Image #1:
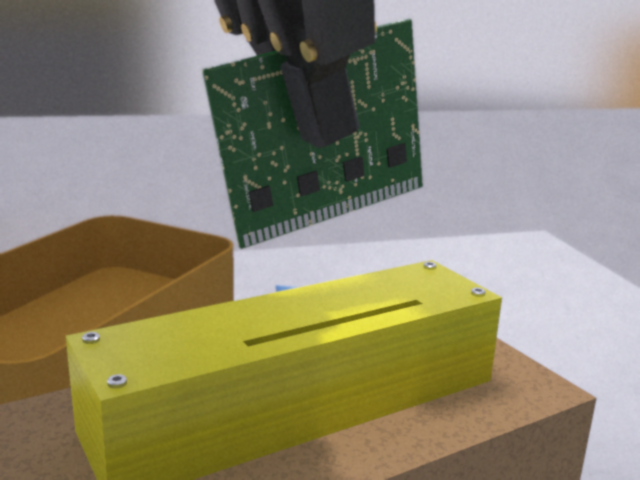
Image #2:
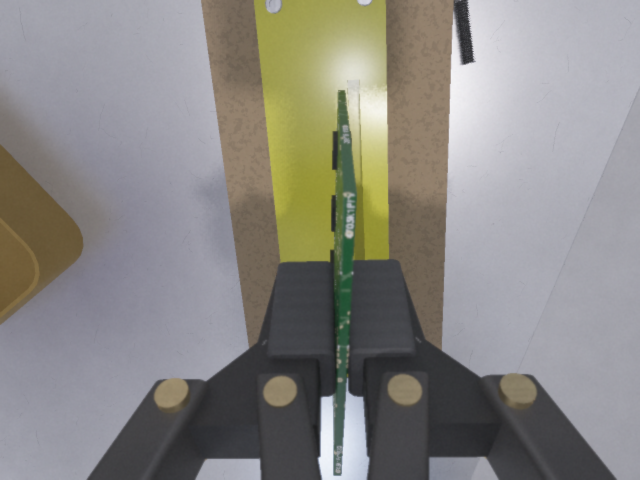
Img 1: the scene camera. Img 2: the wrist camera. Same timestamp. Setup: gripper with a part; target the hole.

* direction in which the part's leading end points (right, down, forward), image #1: [0.12, 0.87, 0.48]
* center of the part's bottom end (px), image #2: (337, 212)
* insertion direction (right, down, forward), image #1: [-0.04, 0.93, 0.35]
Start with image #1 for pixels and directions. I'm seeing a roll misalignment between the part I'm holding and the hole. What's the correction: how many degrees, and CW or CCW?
5° CCW
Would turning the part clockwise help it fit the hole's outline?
No.
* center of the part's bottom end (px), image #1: (335, 216)
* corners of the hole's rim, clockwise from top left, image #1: (242, 341), (416, 299), (423, 303), (247, 346)
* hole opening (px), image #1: (338, 321)
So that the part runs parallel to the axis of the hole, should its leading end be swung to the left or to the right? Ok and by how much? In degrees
9° left
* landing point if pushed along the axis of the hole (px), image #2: (341, 183)
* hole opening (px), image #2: (357, 183)
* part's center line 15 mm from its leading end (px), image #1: (328, 167)
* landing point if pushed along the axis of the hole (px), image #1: (330, 314)
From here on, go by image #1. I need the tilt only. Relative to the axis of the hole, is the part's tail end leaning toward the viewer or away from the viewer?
toward
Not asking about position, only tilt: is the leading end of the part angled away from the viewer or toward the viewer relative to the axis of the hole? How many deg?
8° away
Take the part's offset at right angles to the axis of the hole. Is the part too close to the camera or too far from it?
Too far
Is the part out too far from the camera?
Yes
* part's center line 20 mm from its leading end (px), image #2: (339, 259)
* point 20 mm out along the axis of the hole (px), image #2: (357, 200)
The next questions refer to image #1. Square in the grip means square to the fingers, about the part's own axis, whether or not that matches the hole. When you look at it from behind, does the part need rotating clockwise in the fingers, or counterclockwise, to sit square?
counterclockwise
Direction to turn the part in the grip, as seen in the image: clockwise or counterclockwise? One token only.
counterclockwise
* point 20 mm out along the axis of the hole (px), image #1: (341, 258)
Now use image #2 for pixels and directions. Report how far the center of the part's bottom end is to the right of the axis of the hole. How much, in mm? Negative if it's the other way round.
-4.9
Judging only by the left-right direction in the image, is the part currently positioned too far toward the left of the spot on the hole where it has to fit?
Yes
